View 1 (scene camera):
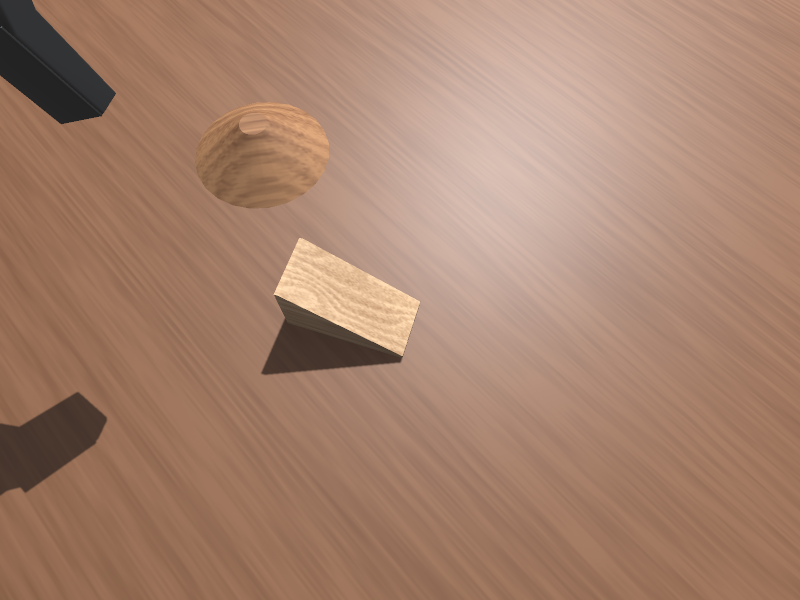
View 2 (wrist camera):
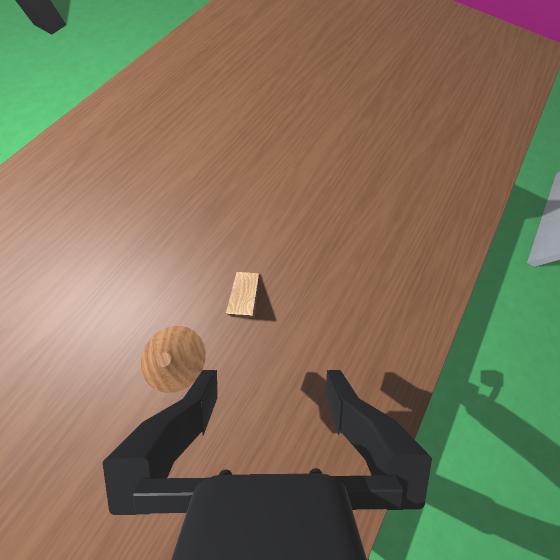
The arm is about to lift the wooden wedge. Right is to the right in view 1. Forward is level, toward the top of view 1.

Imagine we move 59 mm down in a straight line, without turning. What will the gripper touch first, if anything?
Nothing
